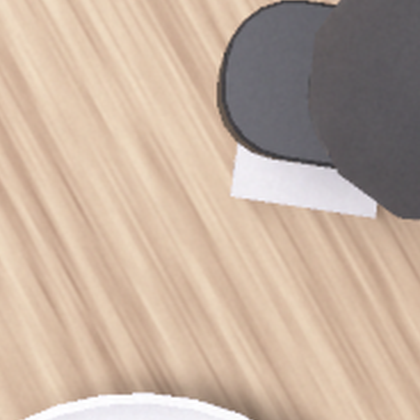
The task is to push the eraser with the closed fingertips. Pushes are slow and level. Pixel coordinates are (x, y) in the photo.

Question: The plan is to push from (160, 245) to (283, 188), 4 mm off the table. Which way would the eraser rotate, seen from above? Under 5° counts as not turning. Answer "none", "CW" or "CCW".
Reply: CW
